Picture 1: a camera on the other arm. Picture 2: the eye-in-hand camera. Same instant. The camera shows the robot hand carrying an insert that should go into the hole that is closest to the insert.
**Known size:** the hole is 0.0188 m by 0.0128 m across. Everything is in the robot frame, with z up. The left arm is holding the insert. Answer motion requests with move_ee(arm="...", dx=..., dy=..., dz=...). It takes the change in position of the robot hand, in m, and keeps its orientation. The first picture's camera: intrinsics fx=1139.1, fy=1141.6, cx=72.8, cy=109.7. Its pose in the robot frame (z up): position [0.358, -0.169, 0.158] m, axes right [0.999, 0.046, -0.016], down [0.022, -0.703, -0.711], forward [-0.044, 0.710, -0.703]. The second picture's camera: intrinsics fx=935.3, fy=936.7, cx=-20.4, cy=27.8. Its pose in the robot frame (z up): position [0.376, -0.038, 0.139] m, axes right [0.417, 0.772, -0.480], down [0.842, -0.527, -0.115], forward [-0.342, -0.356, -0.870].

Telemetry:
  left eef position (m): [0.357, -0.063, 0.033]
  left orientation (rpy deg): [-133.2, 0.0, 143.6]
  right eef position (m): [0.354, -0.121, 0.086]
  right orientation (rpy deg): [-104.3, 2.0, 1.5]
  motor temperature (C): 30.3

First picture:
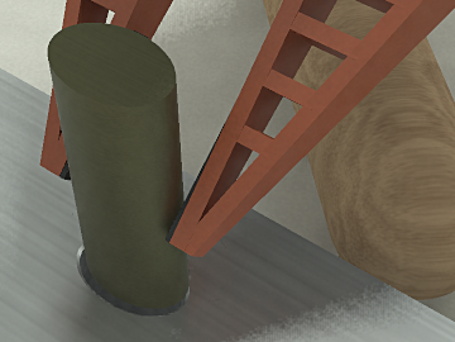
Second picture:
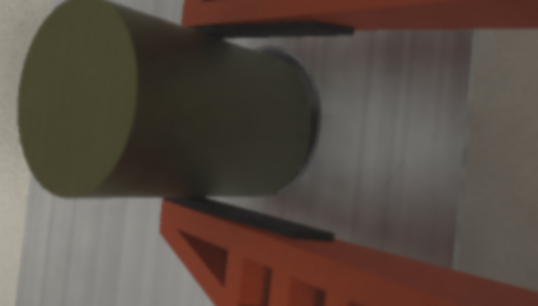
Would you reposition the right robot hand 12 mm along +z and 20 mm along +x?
move_ee(arm="right", dx=0.020, dy=0.000, dz=0.012)
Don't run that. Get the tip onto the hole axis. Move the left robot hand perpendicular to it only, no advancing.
move_ee(arm="left", dx=-0.001, dy=0.000, dz=0.000)
